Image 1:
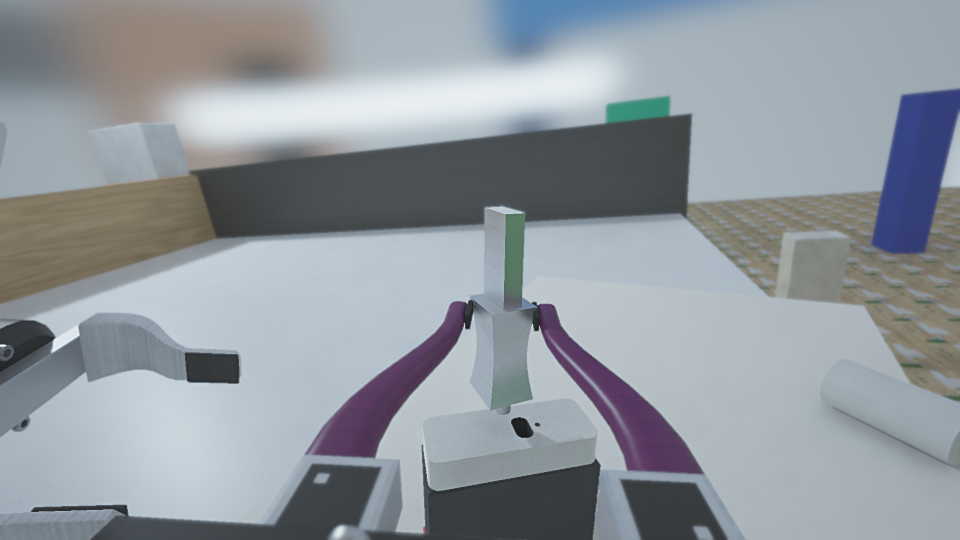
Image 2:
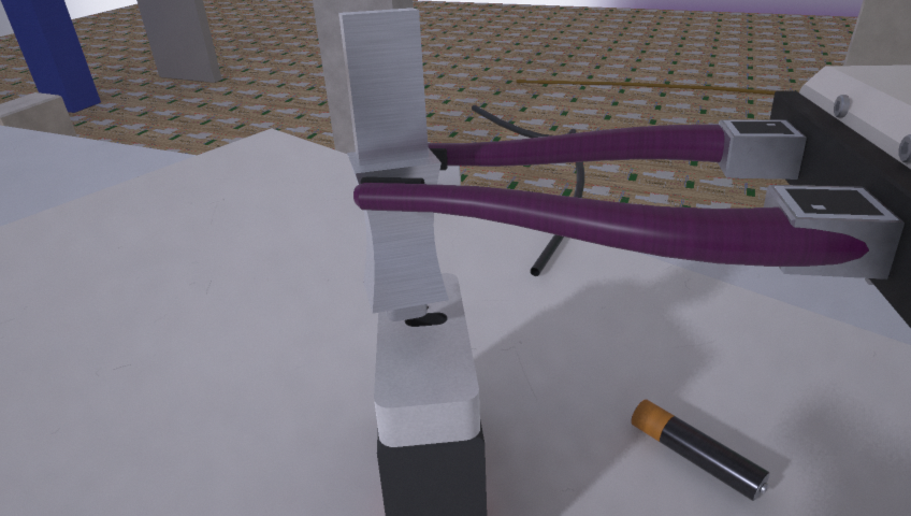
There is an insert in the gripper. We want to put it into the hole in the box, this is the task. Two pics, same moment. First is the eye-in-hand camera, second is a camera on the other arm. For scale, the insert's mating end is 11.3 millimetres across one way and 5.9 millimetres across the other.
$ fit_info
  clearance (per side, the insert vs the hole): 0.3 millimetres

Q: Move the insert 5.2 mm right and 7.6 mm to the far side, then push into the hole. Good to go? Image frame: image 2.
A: No. Turn the insert 10 degrees clockwise, as seen from its tail end. Then make that move, and guide it straight in.
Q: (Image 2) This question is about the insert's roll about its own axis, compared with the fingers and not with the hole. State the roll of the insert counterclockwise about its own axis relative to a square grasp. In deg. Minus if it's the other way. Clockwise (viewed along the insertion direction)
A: 27
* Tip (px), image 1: (499,406)
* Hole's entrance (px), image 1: (522,427)
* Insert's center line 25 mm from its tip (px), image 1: (501,349)
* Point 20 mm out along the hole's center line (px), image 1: (523,382)
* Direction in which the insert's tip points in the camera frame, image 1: [0.00, 0.96, 0.29]
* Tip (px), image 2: (406,314)
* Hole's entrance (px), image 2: (426,319)
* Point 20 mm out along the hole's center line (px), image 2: (421,257)
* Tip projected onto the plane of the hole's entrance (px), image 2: (408,335)
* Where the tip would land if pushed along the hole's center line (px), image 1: (499,421)
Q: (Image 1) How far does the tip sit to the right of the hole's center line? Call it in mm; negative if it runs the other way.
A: -8.9
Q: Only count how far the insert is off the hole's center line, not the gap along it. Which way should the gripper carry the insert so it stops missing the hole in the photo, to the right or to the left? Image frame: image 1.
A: It should carry it to the right.
